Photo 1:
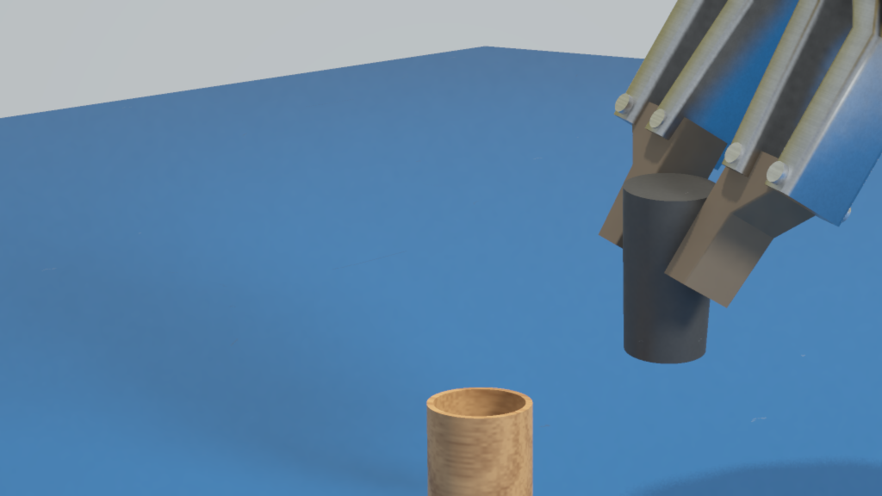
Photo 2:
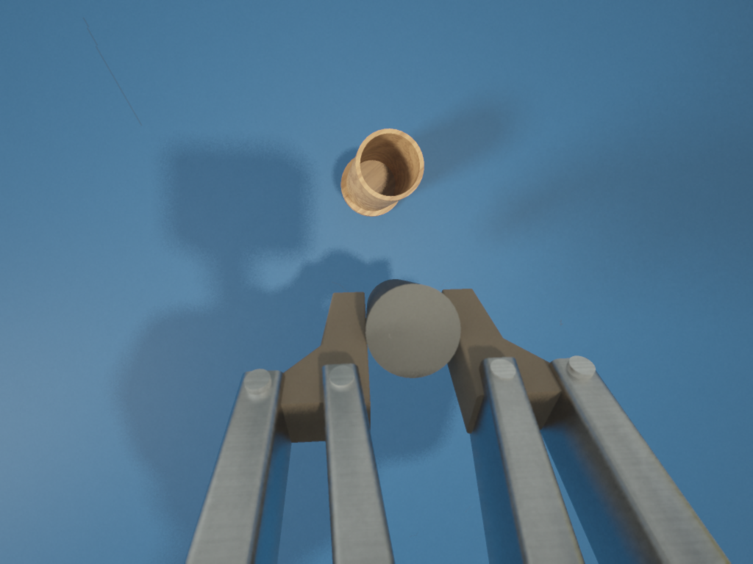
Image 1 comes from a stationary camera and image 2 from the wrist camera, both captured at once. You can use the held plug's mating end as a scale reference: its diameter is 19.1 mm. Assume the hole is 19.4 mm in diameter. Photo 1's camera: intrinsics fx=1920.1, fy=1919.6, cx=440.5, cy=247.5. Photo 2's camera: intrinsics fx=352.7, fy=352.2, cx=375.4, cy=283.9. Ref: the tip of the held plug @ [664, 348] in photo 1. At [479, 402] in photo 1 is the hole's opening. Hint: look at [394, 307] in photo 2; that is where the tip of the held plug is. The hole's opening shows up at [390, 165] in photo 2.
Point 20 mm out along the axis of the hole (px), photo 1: [478, 309]
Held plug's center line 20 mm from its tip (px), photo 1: [668, 261]
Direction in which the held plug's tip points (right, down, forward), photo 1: [0.00, 0.95, 0.33]
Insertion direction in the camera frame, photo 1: [0.01, 0.98, 0.21]
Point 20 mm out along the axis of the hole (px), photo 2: [405, 148]
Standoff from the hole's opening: 6.2 mm
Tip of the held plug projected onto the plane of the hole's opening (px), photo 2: [390, 303]
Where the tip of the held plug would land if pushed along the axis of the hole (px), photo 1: [664, 375]
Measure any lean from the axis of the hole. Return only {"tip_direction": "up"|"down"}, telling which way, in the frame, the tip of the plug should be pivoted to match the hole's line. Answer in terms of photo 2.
{"tip_direction": "up"}
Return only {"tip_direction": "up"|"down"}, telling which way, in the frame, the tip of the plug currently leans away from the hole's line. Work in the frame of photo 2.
{"tip_direction": "down"}
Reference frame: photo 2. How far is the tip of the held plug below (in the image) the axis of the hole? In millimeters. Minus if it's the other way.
44.6
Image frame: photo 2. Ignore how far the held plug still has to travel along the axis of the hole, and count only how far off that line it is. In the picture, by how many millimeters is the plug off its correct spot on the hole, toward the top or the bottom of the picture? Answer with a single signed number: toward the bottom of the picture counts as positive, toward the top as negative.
+44.6 mm
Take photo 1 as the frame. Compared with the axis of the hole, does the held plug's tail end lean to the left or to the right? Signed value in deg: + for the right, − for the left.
1
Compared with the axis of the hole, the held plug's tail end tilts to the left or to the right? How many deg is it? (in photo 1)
1° right
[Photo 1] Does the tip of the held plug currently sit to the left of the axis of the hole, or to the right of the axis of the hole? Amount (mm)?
39.2 mm right
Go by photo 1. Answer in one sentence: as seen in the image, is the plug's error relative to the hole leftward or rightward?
Its error is rightward.
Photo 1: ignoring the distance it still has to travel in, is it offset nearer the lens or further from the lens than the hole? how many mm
further from the lens, 21.2 mm
